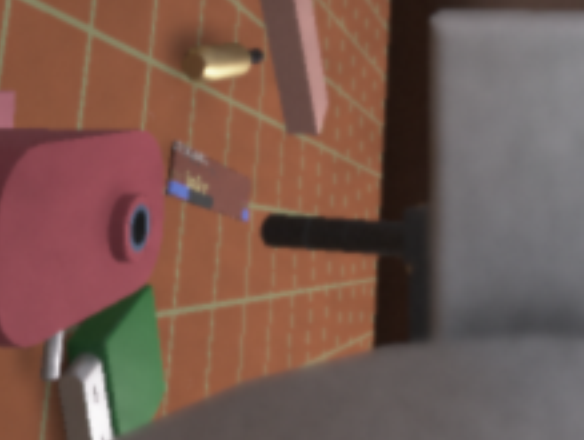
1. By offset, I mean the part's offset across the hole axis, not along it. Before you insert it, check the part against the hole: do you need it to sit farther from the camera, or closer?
Farther
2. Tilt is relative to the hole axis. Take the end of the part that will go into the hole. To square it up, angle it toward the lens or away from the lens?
Toward the lens
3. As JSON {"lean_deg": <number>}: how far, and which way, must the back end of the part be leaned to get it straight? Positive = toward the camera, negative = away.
{"lean_deg": -10}
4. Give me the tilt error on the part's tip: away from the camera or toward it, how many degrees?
Away from the camera, 10°
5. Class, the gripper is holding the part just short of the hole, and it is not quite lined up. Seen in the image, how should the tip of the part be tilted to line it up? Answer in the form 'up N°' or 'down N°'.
down 3°
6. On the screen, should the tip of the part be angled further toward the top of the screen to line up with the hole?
No
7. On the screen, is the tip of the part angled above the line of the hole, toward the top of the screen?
Yes
